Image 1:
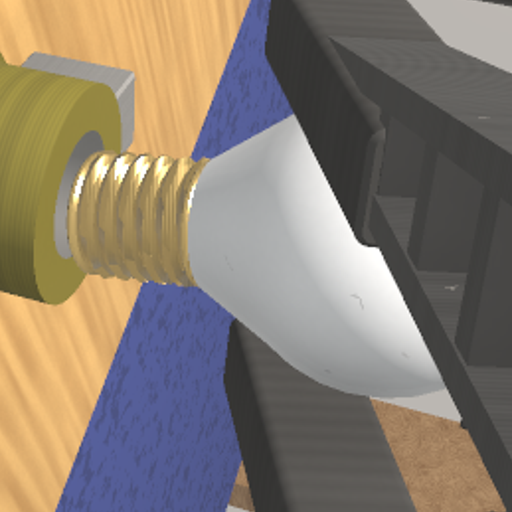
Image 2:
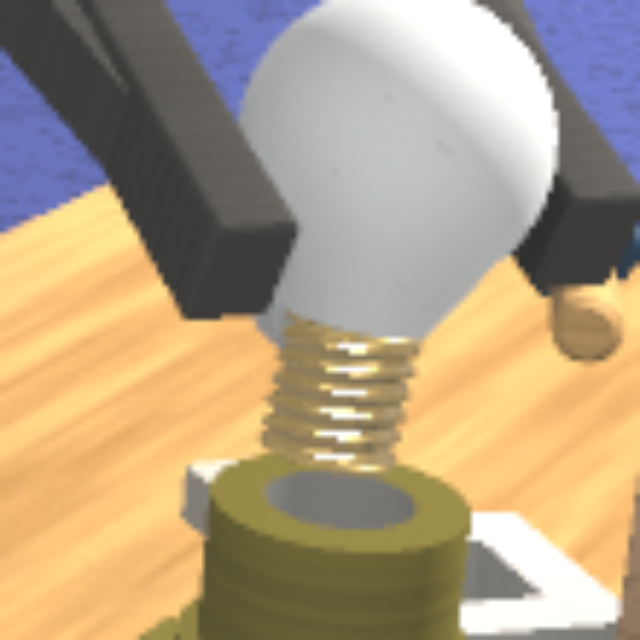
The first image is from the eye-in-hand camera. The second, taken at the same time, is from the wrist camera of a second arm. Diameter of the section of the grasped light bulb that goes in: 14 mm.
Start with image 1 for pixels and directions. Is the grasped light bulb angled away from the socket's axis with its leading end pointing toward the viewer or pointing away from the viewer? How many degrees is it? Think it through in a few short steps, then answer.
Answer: If it were straight, the grasped light bulb would be seen about 72° from end-on
It's seen about 64° from end-on
Its tail end leans 72 - 64 = 8° toward the viewer, so its leading end points away from the viewer
Answer: away, 8°
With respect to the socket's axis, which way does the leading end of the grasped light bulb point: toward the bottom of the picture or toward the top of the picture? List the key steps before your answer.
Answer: Leading end at (93, 212)
20 mm back along its center line: (268, 229)
If it were straight, that would be at (272, 255)
The difference has a component of 24.1 px toward the top of the picture
At about 9.73 px/mm, that's 24.1 / 9.73 = 2.5 mm
Its tail end leans asin(2.5 / 20) = 7° that way, so its leading end points toward the bottom of the picture
Answer: down
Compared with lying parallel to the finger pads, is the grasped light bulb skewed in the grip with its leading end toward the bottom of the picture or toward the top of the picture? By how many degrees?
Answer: down, 10°
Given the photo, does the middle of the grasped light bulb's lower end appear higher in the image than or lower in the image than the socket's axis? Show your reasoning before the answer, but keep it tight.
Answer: Leading end at (93, 212), socket at (80, 194)
Gap along the axis ≈ 3.1 mm
Pushed straight in, it lands at (67, 206)
Its miss has a component of 14.4 px toward the bottom of the picture
Scale that way ≈ 9.06 px/mm
Offset = 14.4 / 9.06 = 1.6 mm
Answer: lower
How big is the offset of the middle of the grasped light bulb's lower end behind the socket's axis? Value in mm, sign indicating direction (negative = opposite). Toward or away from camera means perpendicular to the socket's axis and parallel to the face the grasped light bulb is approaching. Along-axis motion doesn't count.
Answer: -3.2
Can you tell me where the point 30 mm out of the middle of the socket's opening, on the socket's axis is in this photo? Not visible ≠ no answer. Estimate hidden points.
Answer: (345, 257)
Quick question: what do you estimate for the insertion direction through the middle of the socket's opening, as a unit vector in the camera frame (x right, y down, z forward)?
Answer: [-0.92, -0.20, 0.34]
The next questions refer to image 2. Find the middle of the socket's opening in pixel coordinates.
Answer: (340, 499)
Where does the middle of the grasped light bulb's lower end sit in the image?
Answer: (324, 456)
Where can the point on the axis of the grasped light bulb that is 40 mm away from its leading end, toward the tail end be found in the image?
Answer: (413, 59)
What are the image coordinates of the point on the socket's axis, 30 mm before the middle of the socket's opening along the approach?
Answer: (371, 207)
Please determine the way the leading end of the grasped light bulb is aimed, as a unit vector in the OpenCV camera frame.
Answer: [-0.18, 0.96, 0.20]
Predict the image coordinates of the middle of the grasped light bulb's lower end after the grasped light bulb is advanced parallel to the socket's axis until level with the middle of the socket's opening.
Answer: (321, 485)
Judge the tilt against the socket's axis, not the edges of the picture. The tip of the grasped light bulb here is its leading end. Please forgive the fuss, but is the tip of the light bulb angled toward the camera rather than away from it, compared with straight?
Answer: Yes
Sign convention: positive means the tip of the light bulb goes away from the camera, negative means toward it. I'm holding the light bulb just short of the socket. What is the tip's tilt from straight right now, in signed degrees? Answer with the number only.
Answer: -9
